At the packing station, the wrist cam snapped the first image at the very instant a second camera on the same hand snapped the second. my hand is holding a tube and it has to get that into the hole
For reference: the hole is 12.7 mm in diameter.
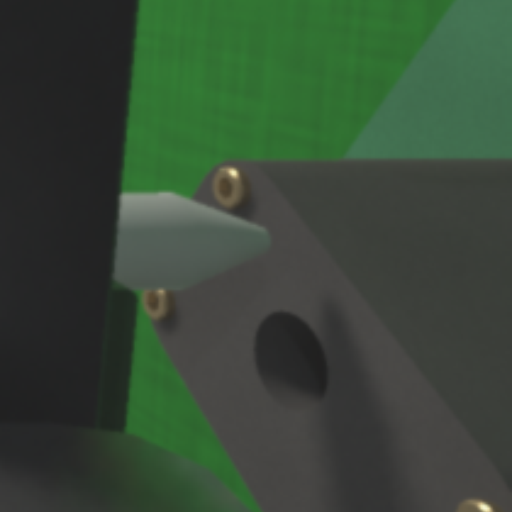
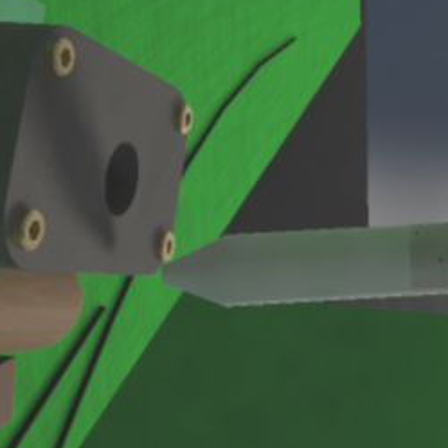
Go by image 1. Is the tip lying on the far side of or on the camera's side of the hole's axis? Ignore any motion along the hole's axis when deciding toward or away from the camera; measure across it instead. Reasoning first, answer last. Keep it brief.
Image 1: tip at x=263, y=239, hole at x=289, y=361
Image 2: tip at x=163, y=273, hole at x=122, y=178
Let g be the gap along the axis, d the offset away from image 1's camera, and s the offset downward in image 1
s ≈ -15.2 mm
In image 1 it looks 0.1 mm out along the axis: 0.79 g + 0.61 d + 0.03 s = 0.1
In image 2 it looks 15.8 mm across the axis (down is positive): -0.74 d - 0.67 s = 15.8
Solving: g = 6.6 mm, d = -7.6 mm
Final answer: camera's side
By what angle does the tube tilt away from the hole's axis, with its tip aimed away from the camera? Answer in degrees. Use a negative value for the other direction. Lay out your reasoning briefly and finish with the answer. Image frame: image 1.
Tip at x=263, y=239
10 mm back along its center line: x=181, y=240
If it were straight, that would be at x=189, y=240
The difference has a component of 9.0 px away from the camera
At about 5.19 px/mm, that's 9.0 / 5.19 = 1.7 mm
Its tail end leans asin(1.7 / 10) = 10° that way, so its tip points towards the camera
Final answer: -10
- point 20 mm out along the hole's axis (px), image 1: x=144, y=364
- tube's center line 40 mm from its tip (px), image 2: x=393, y=260
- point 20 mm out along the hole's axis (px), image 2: x=236, y=186
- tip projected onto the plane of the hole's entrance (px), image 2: x=126, y=270
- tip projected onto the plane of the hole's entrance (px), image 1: x=311, y=239
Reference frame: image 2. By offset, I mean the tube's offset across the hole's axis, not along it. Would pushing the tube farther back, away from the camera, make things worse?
Yes
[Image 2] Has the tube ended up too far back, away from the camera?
Yes
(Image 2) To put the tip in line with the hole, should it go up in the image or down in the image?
up
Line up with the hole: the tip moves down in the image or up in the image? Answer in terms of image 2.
up
